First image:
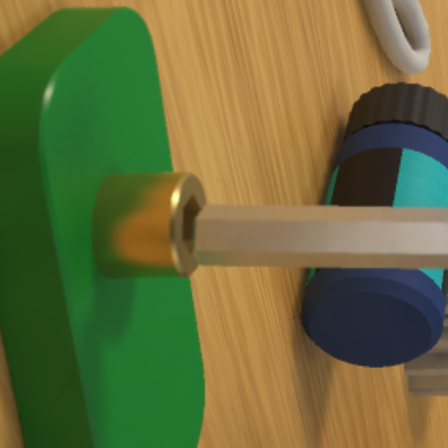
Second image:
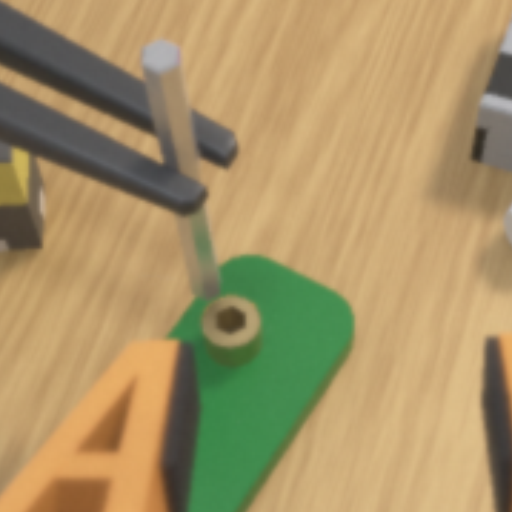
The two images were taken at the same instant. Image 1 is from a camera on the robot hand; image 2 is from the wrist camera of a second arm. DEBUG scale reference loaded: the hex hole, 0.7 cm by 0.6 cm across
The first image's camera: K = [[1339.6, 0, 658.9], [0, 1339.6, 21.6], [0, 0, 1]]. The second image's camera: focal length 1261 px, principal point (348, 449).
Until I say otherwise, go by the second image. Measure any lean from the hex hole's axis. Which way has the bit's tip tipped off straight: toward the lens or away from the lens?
Away from the lens, by 3°.

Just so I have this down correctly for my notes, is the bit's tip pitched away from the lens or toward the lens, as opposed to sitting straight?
Away

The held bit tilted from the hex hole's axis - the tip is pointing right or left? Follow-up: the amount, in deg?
Right, 1°

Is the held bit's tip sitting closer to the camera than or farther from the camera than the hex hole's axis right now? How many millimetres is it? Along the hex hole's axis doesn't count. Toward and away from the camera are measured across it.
Farther, 6.2 mm

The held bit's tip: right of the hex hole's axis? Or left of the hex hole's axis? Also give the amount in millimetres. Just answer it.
Left, 3.8 mm
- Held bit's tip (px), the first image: (199, 234)
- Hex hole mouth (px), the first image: (191, 224)
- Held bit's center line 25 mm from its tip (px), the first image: (432, 238)
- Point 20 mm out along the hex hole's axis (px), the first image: (368, 220)
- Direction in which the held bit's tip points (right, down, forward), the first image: [-1.00, -0.02, -0.04]
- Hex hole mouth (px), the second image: (230, 320)
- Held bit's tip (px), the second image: (206, 287)
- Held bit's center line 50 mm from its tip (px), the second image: (176, 137)
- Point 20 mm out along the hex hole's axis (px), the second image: (223, 265)
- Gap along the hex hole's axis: 3.3 mm
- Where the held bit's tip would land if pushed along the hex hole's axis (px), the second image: (208, 296)
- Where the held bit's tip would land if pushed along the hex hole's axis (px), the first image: (168, 235)

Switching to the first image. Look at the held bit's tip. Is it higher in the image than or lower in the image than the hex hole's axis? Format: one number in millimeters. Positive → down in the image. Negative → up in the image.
1.2

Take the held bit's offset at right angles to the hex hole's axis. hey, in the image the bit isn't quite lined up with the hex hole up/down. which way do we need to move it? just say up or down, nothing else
up
